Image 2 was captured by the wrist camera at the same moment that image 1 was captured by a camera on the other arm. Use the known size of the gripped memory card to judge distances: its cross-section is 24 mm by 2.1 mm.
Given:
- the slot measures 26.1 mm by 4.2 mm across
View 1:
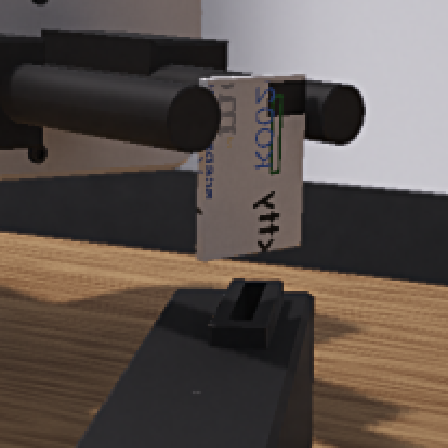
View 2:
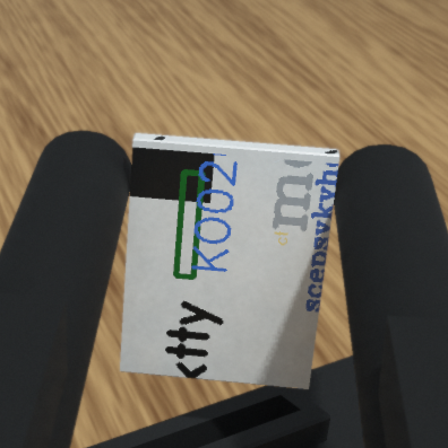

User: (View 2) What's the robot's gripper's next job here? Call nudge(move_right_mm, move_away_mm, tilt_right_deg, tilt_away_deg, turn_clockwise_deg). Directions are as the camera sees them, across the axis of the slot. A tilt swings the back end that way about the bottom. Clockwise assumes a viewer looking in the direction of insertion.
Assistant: nudge(1.3, 1.2, 2, 0, -41)
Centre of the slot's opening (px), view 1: (248, 300)
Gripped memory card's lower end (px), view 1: (249, 252)
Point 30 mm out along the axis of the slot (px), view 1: (248, 137)
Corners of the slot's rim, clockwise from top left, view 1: (245, 282), (266, 283), (251, 320), (227, 320)
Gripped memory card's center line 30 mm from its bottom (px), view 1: (254, 87)
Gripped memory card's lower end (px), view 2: (213, 376)
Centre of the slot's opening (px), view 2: (217, 428)
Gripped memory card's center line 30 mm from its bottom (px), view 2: (234, 159)
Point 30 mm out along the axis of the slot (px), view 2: (244, 223)
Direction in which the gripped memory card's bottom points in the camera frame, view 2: [-0.05, 0.90, 0.43]
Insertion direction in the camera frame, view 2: [-0.07, 0.90, 0.44]
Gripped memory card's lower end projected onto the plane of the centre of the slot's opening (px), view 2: (206, 432)
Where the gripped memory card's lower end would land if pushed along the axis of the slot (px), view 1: (249, 298)
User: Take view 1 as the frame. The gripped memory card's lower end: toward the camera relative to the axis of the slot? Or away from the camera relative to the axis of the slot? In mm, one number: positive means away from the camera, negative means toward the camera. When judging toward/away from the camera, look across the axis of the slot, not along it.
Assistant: 1.7
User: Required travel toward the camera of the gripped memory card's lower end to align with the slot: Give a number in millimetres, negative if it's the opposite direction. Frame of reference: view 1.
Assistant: 1.7
